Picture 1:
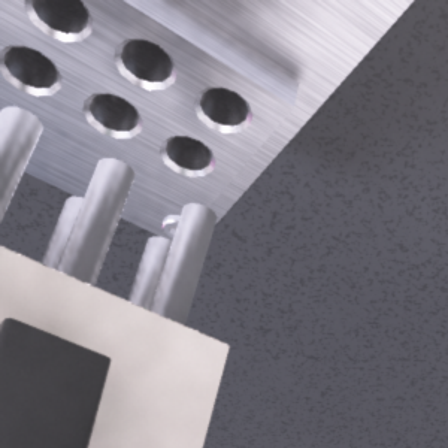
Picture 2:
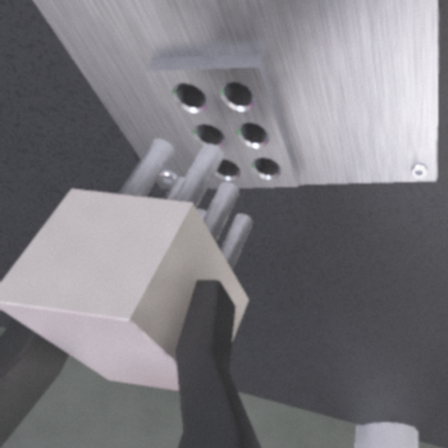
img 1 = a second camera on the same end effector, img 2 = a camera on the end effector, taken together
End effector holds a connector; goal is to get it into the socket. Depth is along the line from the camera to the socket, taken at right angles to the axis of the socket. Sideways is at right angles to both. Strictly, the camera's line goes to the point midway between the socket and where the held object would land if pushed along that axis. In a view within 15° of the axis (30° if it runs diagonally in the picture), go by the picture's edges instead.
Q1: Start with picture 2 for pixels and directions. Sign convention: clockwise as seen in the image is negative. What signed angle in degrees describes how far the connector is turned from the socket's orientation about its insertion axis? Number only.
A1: -2
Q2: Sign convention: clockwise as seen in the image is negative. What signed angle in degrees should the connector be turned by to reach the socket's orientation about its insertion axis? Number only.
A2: 2
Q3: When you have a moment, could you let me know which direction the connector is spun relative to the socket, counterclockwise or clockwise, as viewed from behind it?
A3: Clockwise
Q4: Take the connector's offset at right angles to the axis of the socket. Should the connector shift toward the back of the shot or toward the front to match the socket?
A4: Toward the front
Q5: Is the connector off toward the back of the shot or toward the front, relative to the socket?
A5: Toward the back
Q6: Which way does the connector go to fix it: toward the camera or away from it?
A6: Toward the camera, 2.5 mm.
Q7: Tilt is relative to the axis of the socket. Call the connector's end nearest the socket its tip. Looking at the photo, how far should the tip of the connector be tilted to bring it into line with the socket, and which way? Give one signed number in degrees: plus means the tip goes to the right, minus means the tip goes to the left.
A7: -7°
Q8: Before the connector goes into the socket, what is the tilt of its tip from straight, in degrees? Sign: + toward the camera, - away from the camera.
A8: +5°
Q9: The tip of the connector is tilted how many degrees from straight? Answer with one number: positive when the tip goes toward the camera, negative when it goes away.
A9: +5°
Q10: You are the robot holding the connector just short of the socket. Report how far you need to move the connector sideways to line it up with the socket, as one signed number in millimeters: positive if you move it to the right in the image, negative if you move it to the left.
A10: +1.6 mm
